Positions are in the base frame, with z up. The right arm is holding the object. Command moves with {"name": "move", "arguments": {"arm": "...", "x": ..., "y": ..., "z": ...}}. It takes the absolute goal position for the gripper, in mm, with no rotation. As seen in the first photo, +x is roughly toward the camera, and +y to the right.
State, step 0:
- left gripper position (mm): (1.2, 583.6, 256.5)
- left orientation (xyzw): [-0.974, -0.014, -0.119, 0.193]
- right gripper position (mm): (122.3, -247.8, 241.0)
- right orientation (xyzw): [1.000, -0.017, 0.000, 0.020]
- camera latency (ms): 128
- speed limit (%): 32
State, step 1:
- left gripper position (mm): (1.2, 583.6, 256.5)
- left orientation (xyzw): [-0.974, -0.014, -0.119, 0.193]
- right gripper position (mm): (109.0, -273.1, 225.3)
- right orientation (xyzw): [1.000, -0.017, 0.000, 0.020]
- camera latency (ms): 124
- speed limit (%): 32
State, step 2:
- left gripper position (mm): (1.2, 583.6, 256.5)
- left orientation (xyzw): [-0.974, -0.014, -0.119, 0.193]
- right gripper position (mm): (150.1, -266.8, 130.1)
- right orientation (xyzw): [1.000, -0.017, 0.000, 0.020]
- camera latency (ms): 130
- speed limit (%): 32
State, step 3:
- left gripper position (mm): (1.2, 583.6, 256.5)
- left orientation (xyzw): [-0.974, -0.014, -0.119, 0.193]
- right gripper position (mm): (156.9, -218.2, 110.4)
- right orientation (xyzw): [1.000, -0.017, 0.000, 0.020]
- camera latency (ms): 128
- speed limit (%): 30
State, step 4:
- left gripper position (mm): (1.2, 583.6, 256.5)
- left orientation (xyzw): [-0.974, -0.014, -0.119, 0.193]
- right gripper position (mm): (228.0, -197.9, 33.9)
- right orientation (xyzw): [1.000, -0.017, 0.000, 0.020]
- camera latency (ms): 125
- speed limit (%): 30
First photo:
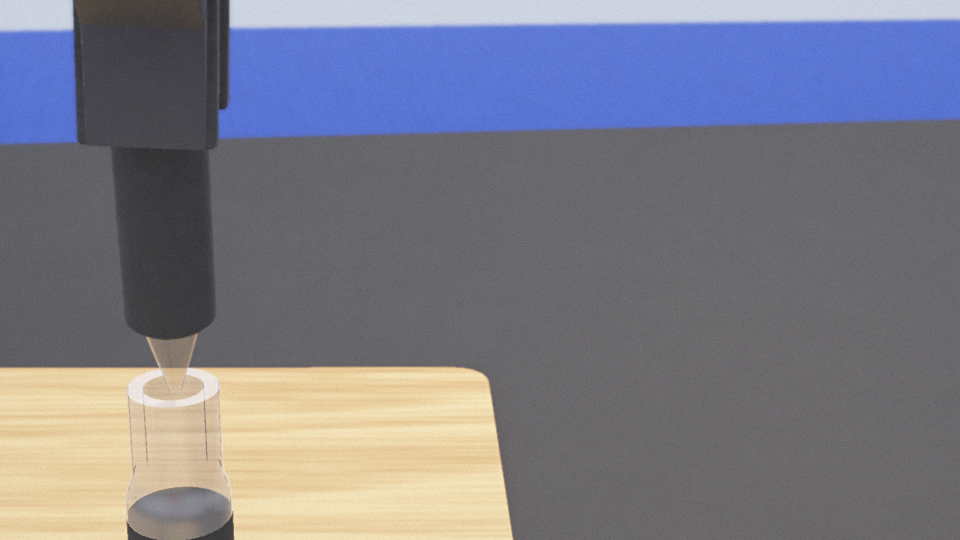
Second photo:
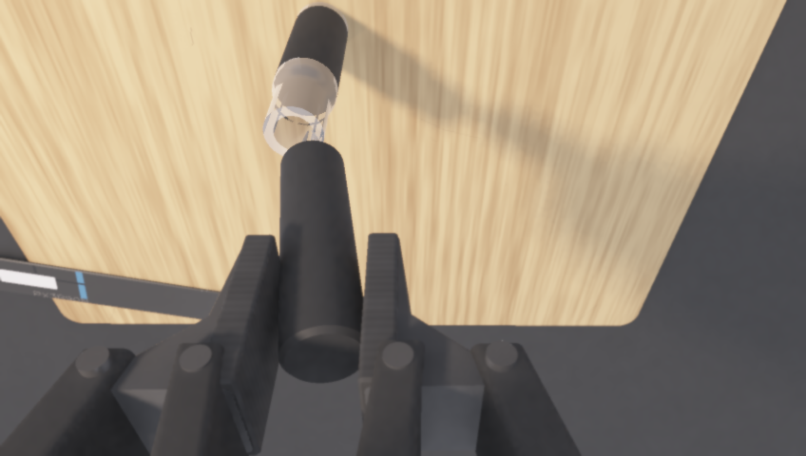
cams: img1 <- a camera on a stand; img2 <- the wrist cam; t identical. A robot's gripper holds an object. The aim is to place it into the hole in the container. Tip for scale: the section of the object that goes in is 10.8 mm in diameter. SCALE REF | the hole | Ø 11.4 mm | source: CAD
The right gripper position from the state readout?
(228.0, -197.9, 33.9)

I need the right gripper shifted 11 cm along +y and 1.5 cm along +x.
{"name": "move", "arguments": {"arm": "right", "x": 243.0, "y": -87.9, "z": 33.9}}

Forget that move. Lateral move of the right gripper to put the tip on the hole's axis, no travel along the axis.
{"name": "move", "arguments": {"arm": "right", "x": 223.0, "y": -198.7, "z": 33.9}}

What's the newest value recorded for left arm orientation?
[-0.974, -0.014, -0.119, 0.193]
